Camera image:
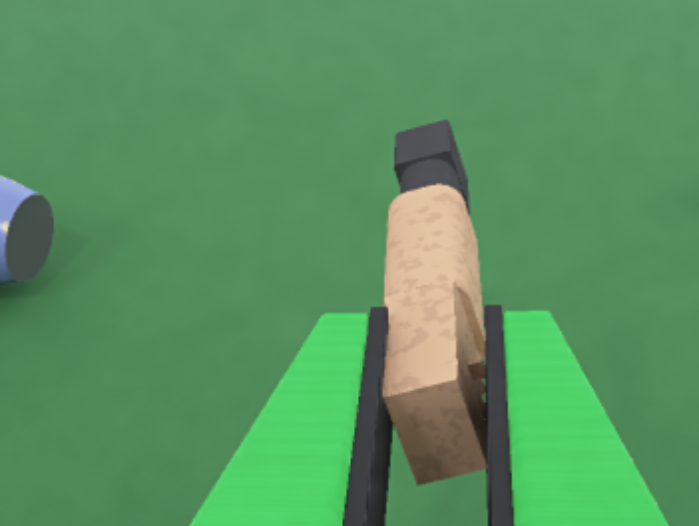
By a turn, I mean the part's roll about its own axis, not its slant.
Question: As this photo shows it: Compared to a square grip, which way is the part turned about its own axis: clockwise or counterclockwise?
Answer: Counterclockwise
